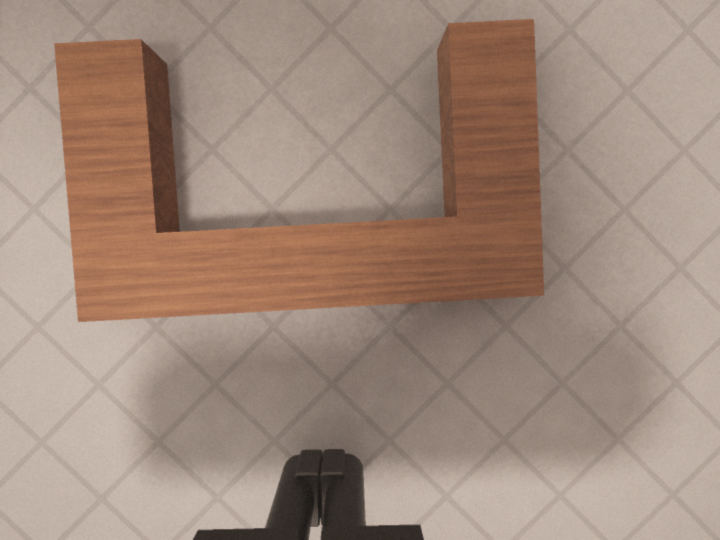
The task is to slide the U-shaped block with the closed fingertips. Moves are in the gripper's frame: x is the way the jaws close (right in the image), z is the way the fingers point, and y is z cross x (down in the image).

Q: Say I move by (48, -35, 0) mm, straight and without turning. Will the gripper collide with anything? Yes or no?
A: No

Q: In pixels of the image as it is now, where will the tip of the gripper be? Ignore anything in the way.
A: (485, 352)

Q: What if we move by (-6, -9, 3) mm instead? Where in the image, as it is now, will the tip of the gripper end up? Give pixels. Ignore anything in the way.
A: (304, 439)

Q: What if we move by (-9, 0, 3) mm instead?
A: (294, 469)
